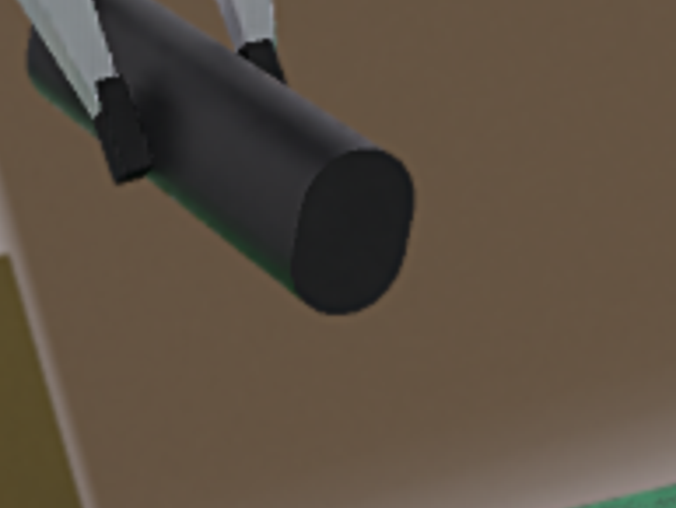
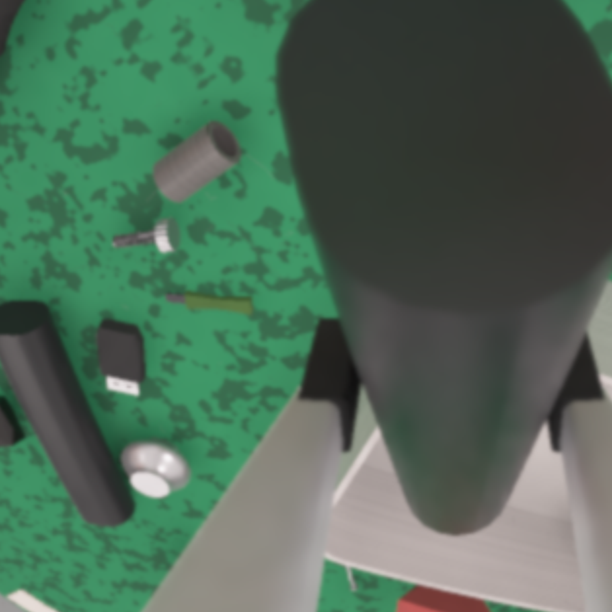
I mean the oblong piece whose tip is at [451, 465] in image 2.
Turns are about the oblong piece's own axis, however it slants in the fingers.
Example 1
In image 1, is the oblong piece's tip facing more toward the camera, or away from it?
toward
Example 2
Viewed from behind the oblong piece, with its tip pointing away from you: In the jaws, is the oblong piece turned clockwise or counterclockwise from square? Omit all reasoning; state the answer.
counterclockwise
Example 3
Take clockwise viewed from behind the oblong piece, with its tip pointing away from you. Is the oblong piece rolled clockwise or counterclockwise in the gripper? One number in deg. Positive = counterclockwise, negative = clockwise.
16.7
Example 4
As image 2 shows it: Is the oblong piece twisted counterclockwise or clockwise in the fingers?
counterclockwise
